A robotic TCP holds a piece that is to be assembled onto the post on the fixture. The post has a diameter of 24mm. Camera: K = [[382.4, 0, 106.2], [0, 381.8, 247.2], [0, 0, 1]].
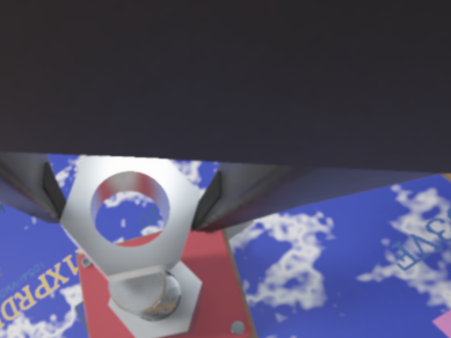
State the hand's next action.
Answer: Swing the piece's back end 17° to the left and 5° toward the top of the picture, pivoting on its leading end. Move the piece 1.7 mm to the left and 18.6 mm toward the bottom of the picture. Then push it straight on.

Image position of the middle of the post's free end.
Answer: (136,282)

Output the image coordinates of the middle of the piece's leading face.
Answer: (128,224)

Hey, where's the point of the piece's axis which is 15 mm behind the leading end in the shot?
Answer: (129,212)

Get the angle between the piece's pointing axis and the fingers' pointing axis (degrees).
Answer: 0

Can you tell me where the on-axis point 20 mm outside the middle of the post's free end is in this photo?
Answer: (120,271)

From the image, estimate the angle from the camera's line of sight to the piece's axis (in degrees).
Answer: 14

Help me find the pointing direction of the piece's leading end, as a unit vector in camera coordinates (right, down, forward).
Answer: [0.04, 0.18, 0.98]

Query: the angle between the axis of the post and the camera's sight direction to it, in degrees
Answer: 18

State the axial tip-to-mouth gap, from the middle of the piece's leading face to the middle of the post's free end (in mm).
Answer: 14.6

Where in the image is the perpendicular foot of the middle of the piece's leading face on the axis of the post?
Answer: (125,274)

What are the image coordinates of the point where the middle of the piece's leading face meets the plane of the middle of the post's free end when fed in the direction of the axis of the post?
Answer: (139,235)
